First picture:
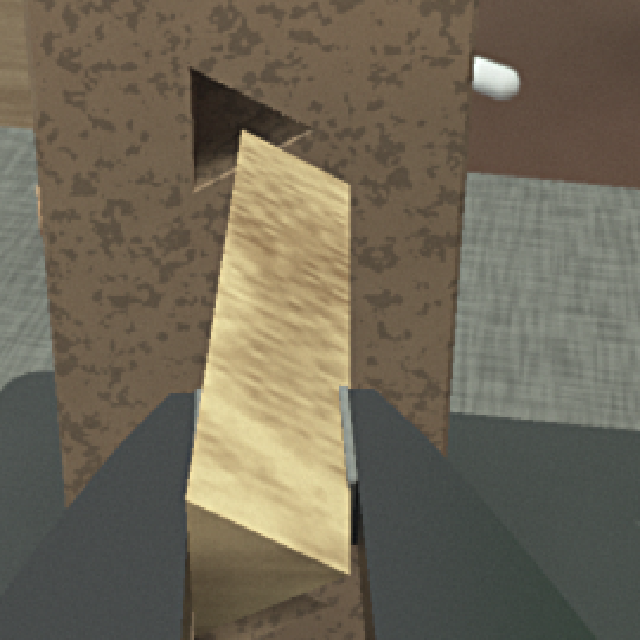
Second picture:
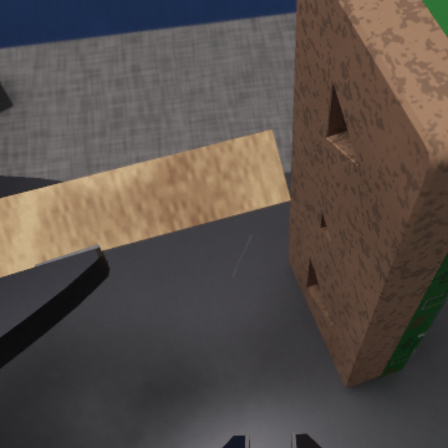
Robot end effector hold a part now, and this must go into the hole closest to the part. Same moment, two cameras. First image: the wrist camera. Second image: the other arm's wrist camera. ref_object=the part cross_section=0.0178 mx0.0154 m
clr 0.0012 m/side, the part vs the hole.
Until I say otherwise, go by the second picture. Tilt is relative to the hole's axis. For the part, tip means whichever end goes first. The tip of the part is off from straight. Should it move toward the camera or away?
away
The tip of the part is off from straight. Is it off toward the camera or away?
toward
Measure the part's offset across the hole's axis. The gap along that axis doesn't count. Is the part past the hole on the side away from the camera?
No
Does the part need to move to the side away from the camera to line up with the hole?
Yes
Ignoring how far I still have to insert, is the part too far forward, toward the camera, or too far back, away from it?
It's too far forward.
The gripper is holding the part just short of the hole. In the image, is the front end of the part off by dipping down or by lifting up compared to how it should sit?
down
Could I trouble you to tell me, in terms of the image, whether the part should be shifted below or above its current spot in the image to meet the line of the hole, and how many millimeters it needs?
Above, 4.8 mm
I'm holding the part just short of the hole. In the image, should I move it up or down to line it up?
up
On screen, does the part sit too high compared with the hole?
No
